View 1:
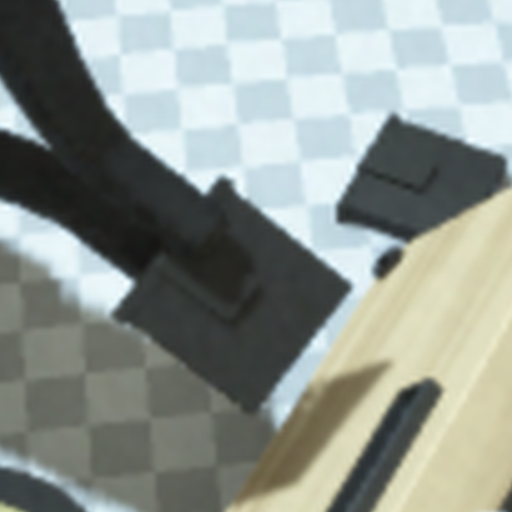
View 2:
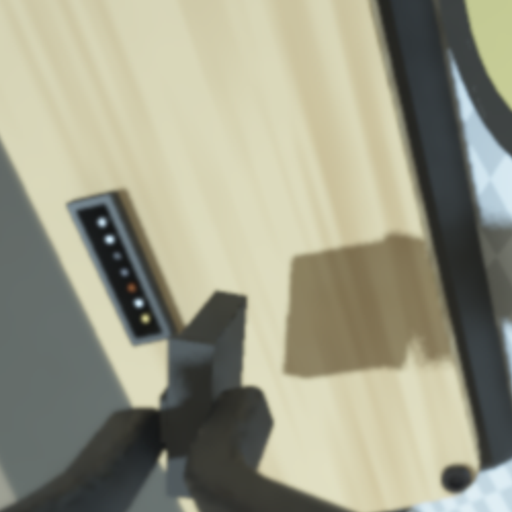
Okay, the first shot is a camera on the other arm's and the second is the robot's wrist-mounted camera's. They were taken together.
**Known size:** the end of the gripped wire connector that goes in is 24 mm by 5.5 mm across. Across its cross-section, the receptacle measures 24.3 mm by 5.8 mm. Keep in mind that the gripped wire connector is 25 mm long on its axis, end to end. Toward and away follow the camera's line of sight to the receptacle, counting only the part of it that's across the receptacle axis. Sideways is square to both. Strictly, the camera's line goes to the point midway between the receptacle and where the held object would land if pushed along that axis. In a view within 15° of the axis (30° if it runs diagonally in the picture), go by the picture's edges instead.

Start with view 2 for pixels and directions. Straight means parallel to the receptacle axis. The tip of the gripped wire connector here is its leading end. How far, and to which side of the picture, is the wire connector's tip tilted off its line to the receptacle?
2° to the left
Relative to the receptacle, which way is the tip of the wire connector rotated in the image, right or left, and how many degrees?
Left, 2 degrees
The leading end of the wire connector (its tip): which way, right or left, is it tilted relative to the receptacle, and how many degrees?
Left, 2°
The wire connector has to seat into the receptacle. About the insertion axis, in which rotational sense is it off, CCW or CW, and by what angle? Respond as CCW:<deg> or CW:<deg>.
CW:24
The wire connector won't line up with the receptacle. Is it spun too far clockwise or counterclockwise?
It's spun 24° too far clockwise.
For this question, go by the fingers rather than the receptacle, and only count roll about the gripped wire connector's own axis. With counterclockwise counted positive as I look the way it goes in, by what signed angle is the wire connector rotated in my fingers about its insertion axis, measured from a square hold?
-22°
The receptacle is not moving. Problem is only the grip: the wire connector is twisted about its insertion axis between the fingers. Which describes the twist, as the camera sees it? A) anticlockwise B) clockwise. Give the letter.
B
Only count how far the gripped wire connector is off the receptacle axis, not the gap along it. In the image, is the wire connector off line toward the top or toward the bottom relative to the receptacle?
Toward the bottom
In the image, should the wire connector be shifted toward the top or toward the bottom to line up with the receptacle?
Toward the top
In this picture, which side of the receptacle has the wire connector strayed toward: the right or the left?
It has strayed toward the right.
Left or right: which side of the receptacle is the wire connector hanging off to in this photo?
right
